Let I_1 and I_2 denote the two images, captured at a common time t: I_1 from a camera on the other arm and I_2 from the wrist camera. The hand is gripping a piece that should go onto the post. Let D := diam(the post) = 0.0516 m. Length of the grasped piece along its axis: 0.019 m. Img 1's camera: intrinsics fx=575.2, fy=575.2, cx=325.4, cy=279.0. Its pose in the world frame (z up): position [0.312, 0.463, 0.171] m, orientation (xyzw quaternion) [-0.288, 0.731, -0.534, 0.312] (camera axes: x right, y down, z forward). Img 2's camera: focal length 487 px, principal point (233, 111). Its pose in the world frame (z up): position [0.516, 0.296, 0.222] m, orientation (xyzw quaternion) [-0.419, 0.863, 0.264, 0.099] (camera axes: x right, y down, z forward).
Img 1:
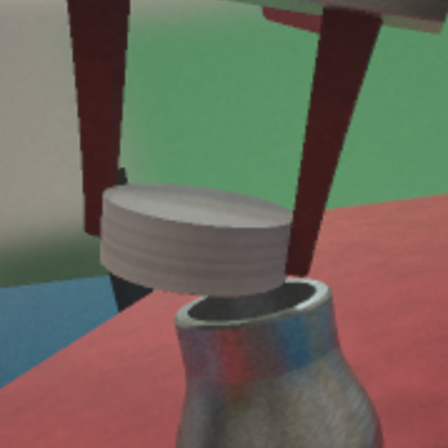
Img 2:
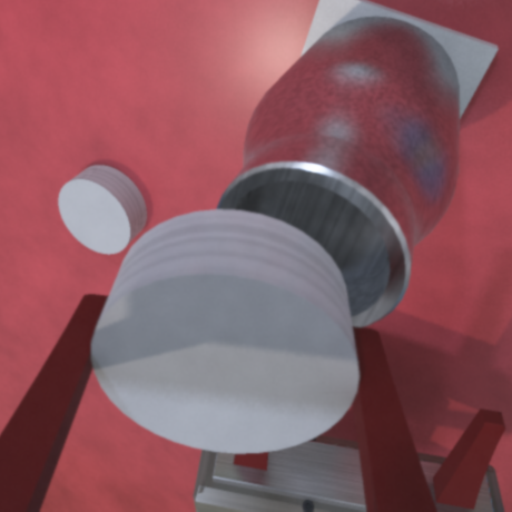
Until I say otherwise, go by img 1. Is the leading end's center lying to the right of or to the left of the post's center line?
Left
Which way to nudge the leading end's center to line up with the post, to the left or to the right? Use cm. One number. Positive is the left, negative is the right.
-1.51
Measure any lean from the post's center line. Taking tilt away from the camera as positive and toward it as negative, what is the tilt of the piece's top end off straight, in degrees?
-7°
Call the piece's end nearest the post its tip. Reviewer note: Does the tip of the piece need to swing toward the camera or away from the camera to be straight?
The tip needs to swing 7° toward the camera.
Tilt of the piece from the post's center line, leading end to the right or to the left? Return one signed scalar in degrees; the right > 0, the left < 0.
-17
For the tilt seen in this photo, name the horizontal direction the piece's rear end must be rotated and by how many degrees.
Left, 17°
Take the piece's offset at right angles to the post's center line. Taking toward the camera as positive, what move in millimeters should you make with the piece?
-3.5 mm
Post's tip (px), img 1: (252, 299)
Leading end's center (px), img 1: (197, 264)
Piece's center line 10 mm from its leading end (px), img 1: (200, 233)
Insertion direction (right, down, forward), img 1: [0.15, 0.96, 0.24]
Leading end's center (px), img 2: (230, 301)
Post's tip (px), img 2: (303, 253)
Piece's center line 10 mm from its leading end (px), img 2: (226, 336)
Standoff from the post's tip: 1.53 cm
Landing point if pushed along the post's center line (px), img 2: (253, 261)
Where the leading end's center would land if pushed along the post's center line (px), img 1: (206, 311)
